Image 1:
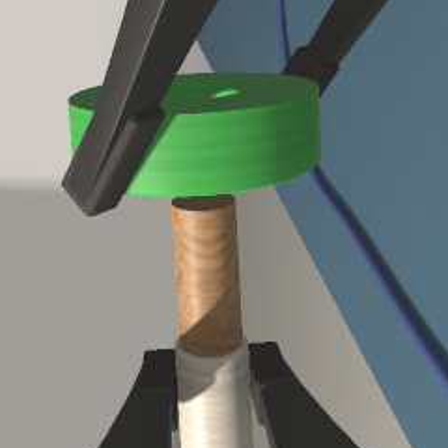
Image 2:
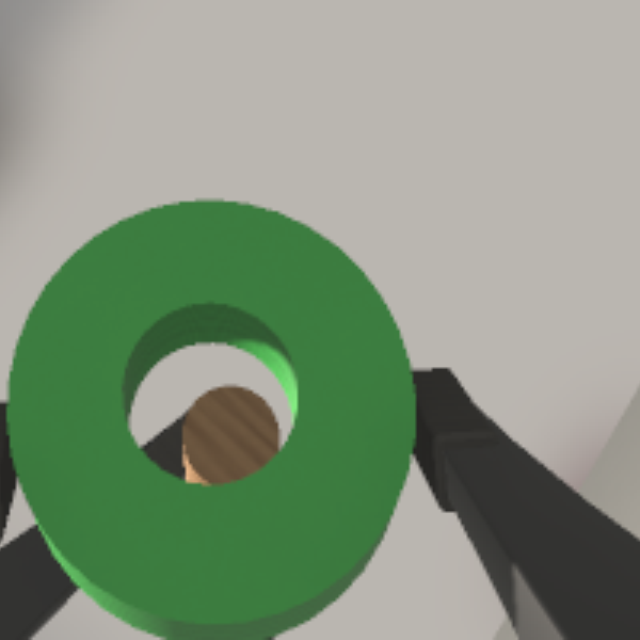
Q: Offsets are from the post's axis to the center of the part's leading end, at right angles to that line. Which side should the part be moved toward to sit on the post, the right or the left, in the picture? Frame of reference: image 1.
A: right
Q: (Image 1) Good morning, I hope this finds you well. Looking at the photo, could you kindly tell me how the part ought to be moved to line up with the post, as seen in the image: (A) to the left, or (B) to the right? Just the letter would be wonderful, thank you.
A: B
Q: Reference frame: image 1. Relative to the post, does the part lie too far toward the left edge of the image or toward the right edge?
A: It lies too far toward the left edge.
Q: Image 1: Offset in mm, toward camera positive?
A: 2.5 mm
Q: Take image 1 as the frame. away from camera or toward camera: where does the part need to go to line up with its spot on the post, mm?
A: away from camera, 2.5 mm
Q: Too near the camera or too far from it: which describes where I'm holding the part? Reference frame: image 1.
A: Too near the camera.
